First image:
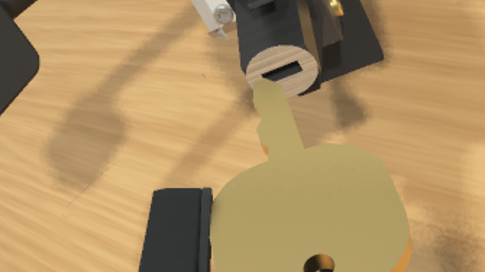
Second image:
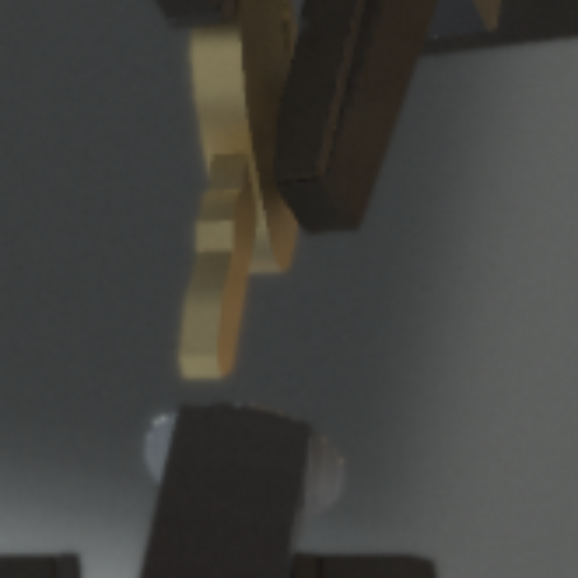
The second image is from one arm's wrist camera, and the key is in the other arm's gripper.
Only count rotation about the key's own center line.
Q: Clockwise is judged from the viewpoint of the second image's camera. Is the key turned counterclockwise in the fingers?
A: no
